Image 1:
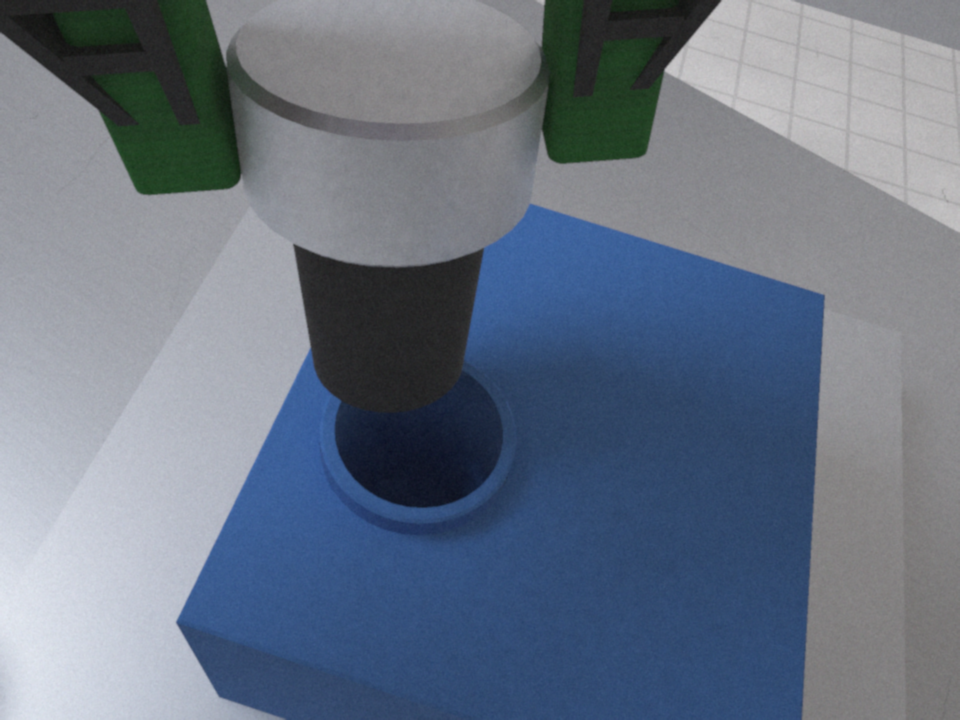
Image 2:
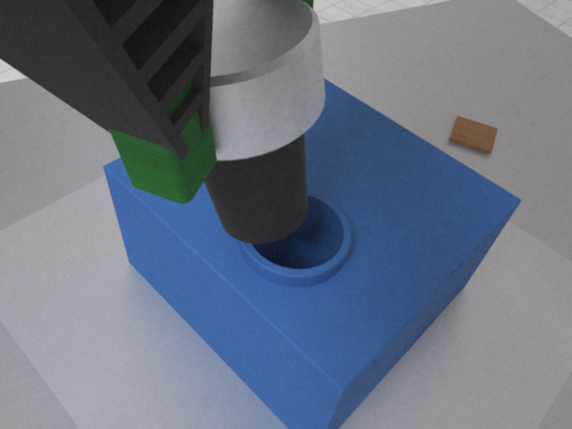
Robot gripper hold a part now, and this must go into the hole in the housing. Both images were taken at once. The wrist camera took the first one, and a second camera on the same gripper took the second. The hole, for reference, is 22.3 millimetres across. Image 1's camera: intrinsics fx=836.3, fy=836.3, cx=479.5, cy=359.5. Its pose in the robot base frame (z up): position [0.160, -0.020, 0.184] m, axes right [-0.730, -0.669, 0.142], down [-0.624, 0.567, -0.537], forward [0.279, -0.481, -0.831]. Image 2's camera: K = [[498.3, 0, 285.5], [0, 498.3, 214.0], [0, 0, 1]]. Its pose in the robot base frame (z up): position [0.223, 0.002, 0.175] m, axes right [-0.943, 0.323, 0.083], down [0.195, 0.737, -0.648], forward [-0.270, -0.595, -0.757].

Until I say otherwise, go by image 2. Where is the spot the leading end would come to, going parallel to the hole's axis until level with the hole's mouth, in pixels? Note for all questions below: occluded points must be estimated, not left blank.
[261, 231]
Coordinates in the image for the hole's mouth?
[295, 228]
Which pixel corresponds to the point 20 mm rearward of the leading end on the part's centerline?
[247, 136]
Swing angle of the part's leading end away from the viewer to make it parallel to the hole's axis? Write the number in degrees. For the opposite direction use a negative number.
1.7
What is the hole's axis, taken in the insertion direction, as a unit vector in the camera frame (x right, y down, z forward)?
[-0.08, 0.65, 0.76]
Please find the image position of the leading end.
[263, 209]
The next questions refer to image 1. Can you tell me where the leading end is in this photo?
[389, 356]
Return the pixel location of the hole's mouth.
[420, 428]
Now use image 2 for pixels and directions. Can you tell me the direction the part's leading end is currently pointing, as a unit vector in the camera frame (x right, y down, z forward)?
[0.12, 0.68, 0.72]
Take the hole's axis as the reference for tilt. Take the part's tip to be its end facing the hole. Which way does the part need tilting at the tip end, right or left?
Left
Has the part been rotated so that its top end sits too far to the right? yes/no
no
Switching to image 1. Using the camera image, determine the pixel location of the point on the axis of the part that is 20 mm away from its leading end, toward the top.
[390, 229]
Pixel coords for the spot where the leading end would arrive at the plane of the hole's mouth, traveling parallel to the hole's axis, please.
[386, 386]
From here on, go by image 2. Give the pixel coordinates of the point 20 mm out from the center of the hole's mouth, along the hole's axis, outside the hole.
[305, 165]
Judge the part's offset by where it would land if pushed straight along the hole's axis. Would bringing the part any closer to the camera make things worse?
Yes
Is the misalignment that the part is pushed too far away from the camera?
No
